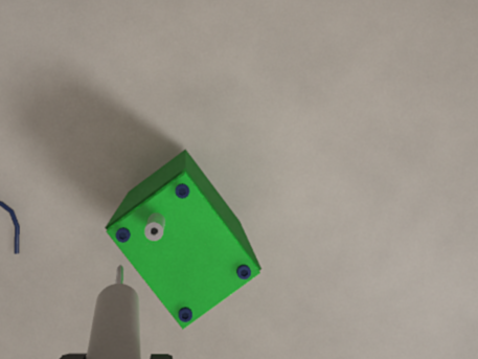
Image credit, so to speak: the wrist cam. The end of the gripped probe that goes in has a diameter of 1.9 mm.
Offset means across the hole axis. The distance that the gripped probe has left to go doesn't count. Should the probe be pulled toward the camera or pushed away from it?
pushed

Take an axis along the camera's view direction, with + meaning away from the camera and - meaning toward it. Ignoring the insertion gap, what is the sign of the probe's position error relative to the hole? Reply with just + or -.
-

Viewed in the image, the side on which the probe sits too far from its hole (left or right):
Left

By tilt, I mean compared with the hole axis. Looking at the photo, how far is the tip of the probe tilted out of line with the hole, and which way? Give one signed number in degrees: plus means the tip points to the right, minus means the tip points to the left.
-8°

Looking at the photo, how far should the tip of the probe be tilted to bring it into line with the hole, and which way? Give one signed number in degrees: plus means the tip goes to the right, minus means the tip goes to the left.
8°

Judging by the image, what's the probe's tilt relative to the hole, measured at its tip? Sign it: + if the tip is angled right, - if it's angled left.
-8°
